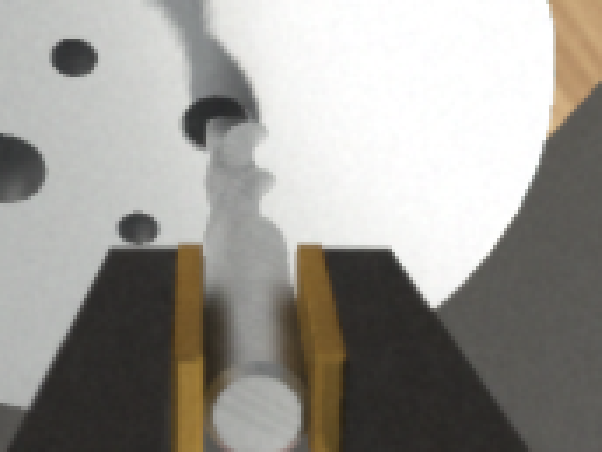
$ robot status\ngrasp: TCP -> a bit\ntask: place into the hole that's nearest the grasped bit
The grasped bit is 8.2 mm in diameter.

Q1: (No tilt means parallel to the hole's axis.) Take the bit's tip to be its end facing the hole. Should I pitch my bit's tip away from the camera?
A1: No.
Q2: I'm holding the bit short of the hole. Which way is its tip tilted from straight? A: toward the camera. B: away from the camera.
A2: B
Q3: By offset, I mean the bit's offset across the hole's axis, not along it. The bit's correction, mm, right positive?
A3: -3 mm
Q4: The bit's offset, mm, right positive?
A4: 3 mm
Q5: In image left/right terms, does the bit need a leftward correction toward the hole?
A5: Yes
